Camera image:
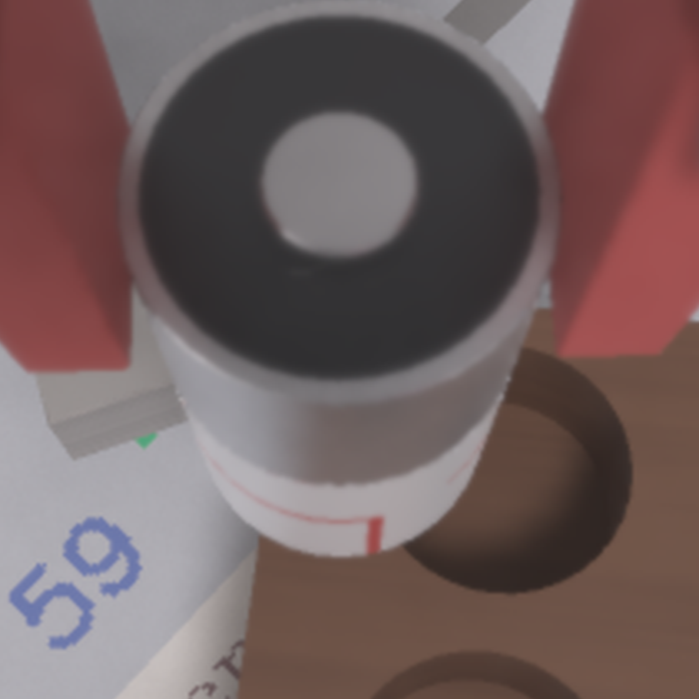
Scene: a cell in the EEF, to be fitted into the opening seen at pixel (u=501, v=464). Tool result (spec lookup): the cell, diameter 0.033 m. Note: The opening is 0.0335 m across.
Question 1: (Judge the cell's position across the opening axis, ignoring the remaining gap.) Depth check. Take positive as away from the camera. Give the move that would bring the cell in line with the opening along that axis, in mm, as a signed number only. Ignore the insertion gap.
+1.3
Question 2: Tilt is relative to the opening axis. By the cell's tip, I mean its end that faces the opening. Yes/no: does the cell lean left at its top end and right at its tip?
no
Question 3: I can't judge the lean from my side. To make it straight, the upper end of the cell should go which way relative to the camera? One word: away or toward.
away
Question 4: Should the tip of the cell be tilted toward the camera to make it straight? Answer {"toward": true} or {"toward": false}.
{"toward": true}
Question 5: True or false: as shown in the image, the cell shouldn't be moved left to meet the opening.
True
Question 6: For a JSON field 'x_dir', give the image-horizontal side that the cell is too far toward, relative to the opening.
left
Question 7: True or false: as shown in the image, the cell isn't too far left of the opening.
False
